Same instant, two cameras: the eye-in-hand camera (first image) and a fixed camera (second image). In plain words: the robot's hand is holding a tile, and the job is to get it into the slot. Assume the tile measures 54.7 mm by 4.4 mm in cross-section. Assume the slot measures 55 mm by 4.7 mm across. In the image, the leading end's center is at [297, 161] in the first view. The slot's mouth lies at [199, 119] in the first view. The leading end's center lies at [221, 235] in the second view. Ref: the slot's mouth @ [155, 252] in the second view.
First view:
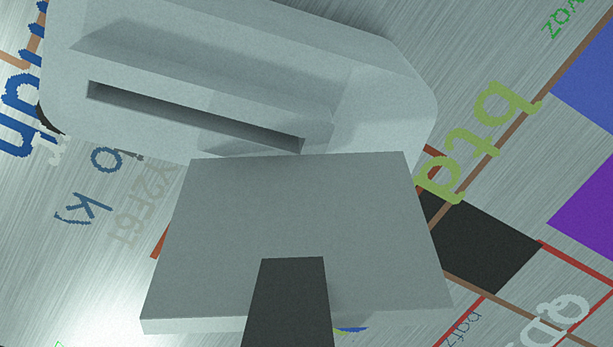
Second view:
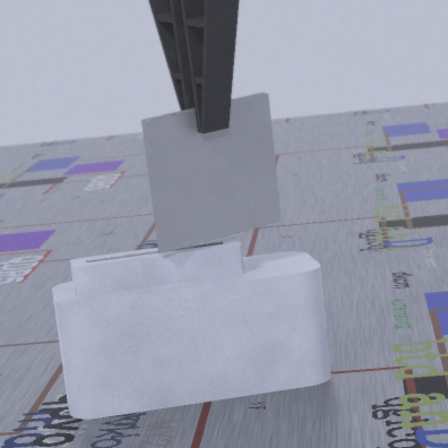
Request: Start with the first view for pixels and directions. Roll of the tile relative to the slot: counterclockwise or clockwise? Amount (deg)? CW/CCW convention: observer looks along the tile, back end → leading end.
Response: Counterclockwise, 20 degrees

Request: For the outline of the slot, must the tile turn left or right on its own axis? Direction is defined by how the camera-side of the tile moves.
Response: Right

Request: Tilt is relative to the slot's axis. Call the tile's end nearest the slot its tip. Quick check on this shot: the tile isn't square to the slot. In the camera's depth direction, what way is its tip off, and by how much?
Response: Toward the camera, 5°

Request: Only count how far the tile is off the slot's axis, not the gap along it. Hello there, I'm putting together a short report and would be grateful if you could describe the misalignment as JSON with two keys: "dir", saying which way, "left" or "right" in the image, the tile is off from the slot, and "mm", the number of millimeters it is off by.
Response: {"dir": "right", "mm": 25.7}

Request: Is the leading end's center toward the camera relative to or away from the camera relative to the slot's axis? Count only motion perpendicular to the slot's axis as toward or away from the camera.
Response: Away

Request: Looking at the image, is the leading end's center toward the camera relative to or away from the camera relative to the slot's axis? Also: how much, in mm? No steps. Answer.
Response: Away, 7.9 mm

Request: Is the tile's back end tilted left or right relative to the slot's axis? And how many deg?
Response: Left, 2 degrees

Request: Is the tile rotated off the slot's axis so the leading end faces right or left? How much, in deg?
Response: Right, 2 degrees
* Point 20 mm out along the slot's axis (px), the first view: [188, 154]
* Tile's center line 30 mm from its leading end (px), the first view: [297, 236]
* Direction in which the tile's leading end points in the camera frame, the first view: [-0.02, -0.54, 0.84]
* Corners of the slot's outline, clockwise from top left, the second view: [86, 260], [221, 241], [223, 243], [87, 262]
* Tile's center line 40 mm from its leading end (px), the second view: [209, 138]
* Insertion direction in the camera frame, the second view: [0.11, 0.97, 0.21]
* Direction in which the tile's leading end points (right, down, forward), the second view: [0.11, 0.95, 0.30]
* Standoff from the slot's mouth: 3.5 mm
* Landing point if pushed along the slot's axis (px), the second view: [221, 244]
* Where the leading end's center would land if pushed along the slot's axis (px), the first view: [296, 155]
